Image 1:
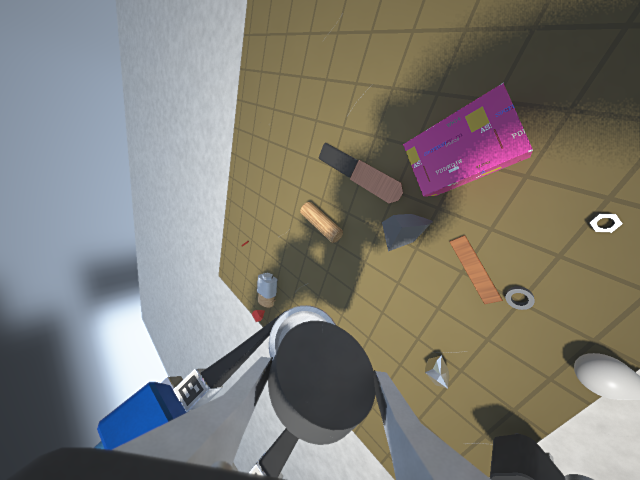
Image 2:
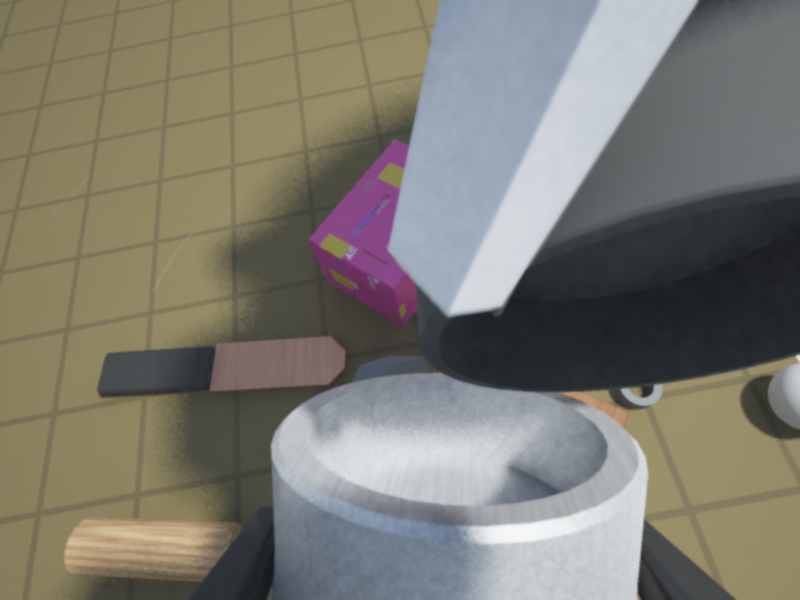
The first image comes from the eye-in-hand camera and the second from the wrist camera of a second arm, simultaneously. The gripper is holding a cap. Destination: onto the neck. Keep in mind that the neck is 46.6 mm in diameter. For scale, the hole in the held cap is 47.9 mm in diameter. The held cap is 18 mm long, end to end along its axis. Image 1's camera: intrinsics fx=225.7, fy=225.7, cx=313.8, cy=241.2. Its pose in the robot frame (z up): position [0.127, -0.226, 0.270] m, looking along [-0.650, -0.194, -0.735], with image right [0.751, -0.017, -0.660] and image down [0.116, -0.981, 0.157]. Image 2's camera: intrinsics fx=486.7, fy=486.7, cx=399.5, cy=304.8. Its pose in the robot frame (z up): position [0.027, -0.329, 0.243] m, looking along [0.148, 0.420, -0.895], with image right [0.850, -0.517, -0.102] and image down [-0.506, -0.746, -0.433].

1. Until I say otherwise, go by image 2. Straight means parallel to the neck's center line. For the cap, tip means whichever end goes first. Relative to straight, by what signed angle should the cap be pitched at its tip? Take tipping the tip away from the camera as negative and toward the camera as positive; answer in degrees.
-32°
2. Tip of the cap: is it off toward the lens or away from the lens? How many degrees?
Toward the lens, 32°
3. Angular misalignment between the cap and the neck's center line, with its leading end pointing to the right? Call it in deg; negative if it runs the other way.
12
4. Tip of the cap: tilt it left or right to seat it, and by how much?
Left by 12°
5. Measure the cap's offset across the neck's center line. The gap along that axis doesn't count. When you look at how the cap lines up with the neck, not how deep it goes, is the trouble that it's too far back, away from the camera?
No
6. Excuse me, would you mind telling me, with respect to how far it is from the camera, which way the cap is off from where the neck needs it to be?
Too near the camera
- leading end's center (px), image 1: (315, 382)
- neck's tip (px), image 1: (304, 341)
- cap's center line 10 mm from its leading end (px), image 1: (322, 372)
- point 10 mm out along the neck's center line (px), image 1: (303, 339)
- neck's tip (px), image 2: (452, 423)
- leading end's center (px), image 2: (661, 332)
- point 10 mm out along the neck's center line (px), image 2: (454, 350)
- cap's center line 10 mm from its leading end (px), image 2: (638, 251)
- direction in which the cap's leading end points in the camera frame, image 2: [0.04, 0.91, -0.41]
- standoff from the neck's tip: 14.9 mm
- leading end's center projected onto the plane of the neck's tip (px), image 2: (649, 462)
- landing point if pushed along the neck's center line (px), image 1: (316, 381)
